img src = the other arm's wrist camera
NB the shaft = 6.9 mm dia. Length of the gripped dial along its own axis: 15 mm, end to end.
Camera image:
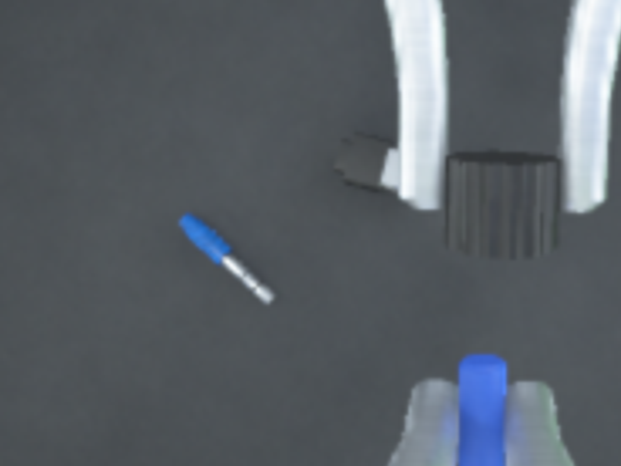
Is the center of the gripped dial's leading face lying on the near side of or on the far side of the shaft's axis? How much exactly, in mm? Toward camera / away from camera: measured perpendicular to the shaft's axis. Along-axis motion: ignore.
18.5 mm to the far side
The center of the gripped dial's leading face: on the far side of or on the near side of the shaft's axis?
Far side
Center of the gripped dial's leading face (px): [501, 245]
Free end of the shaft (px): [482, 360]
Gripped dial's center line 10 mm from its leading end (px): [502, 185]
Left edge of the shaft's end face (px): [463, 359]
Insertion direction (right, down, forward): [-0.01, 0.99, 0.12]
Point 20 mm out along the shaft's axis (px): [484, 226]
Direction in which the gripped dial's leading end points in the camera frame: [-0.02, 0.99, 0.13]
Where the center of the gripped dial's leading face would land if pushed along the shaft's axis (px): [499, 322]
